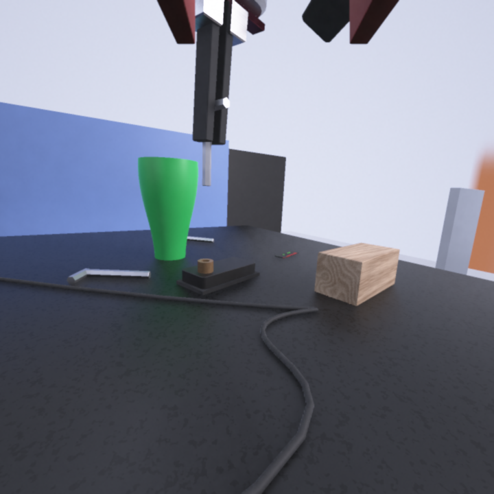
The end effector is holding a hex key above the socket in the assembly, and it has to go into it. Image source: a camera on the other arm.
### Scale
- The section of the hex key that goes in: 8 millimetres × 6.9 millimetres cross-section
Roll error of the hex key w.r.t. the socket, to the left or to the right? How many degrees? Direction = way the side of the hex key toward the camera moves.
Unclear from this view: probably between 8.0° left and 45.0° right. A closer look or another angle would help.
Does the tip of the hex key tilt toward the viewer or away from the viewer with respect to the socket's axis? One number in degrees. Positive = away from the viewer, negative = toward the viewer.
0.0
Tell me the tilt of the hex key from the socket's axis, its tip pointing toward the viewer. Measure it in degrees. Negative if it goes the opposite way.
0.0
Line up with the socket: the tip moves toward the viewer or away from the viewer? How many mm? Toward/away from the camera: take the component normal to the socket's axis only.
Hard to tell from this view: somewhere between 8.0 mm toward and 8.0 mm away. A closer look or another angle would help.
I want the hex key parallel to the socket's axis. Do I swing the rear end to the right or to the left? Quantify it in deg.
0.0°
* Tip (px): (206,186)
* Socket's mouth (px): (205,260)
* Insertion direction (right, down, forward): [-0.04, 0.98, 0.19]
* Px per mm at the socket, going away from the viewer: 0.3
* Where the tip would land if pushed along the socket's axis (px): (205,260)
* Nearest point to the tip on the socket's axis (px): (206,186)
